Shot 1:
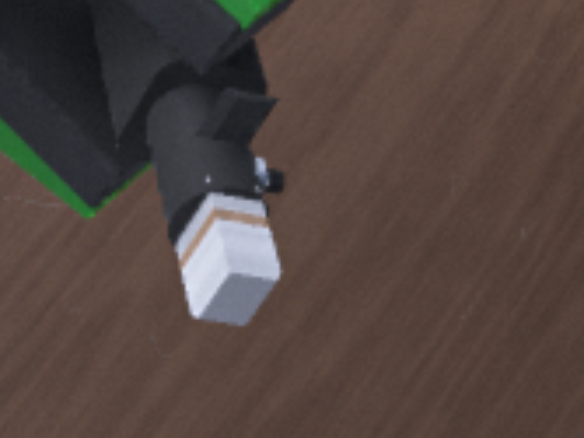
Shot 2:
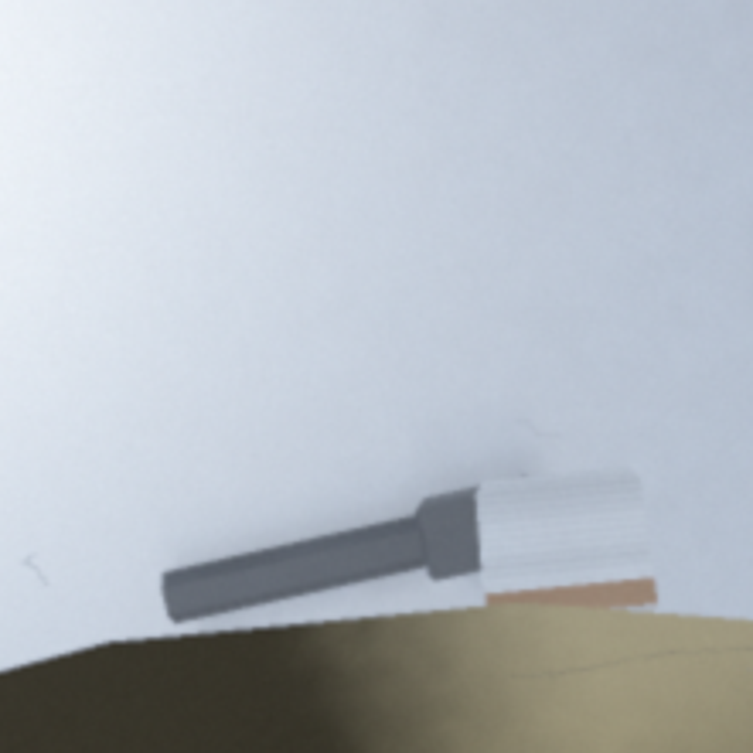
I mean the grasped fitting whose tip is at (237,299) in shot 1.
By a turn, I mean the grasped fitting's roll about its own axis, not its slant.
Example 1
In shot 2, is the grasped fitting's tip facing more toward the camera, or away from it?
Away

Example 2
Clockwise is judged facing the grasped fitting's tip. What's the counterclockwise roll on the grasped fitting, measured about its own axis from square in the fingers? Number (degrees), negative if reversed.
+3
